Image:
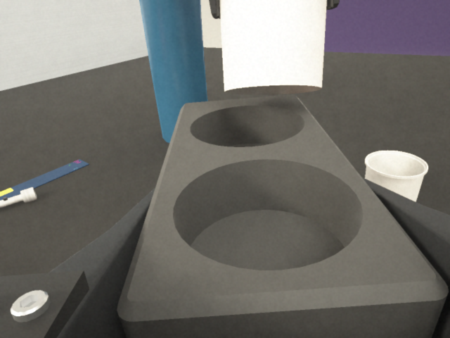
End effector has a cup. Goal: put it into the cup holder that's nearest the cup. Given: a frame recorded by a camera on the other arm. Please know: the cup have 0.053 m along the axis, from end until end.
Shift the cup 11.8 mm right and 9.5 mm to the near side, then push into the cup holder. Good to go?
Not yet. That move goes the wrong way. Swing the cup's rear end 21° to the near side, pivoting on its bottom. Move the cup 11.8 mm left and 9.5 mm to the near side. Then slide it straight in.
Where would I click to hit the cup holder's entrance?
(246, 123)
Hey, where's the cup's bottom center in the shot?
(272, 90)
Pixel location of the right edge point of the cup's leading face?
(320, 89)
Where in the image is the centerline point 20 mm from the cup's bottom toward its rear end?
(272, 44)
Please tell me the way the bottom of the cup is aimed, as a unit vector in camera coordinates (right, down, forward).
[0.02, 0.99, 0.14]
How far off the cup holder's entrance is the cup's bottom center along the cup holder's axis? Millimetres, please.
11.3 mm
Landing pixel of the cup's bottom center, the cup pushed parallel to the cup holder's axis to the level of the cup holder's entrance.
(272, 114)
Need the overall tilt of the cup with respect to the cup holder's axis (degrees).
21°
